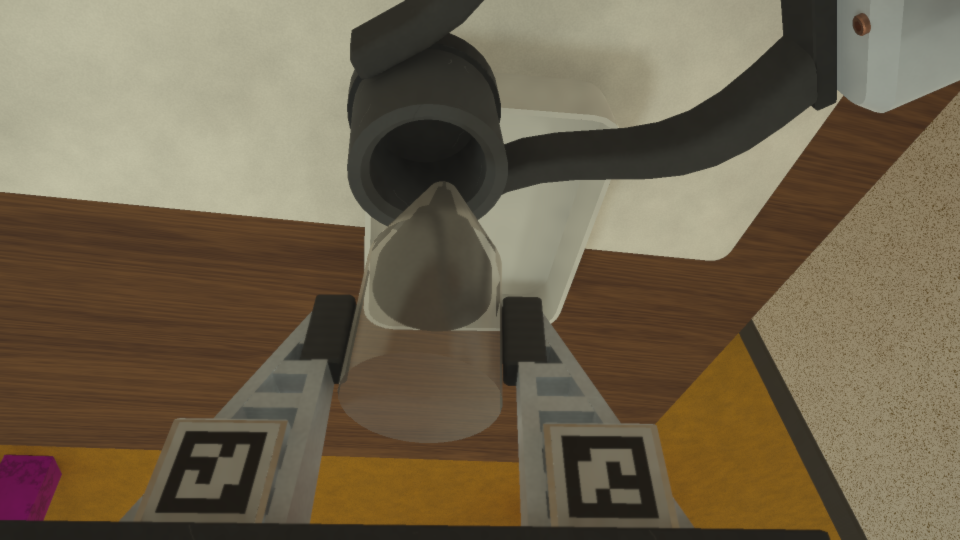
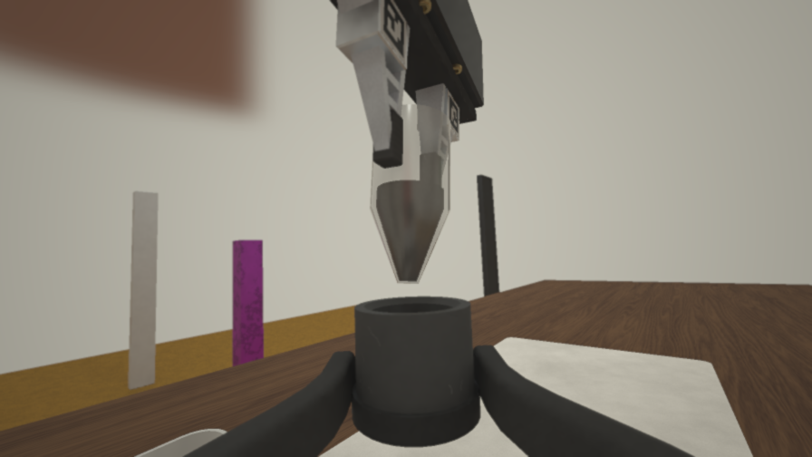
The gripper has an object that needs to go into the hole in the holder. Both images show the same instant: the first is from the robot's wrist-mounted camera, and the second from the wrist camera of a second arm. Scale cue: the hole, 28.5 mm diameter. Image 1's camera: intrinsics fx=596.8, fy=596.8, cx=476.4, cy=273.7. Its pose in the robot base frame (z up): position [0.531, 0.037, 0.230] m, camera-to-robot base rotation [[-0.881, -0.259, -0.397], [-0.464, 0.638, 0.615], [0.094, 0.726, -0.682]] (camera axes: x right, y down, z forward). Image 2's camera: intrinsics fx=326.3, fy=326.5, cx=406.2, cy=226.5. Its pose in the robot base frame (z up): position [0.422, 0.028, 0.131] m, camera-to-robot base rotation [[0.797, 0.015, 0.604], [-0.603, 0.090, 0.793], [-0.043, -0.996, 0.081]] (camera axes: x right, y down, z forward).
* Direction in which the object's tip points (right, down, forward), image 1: [0.03, -0.71, 0.70]
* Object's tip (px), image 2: [407, 283]
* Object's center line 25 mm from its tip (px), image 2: [409, 209]
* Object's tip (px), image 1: [443, 193]
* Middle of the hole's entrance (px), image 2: [412, 304]
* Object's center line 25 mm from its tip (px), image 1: [434, 269]
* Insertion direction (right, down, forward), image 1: [-0.09, -0.72, 0.69]
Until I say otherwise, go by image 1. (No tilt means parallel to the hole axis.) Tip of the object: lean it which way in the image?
Left
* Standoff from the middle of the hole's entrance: 7.1 mm
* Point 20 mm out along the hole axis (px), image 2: [410, 244]
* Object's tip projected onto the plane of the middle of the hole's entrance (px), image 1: [441, 174]
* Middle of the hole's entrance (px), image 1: [428, 175]
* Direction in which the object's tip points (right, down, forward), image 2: [-0.03, 0.98, -0.18]
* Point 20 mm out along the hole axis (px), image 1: [432, 231]
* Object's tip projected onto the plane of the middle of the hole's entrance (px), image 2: [408, 305]
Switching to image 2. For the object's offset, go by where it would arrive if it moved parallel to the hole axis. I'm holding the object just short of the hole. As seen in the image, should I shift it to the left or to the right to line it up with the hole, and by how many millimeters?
To the right, 1.2 mm
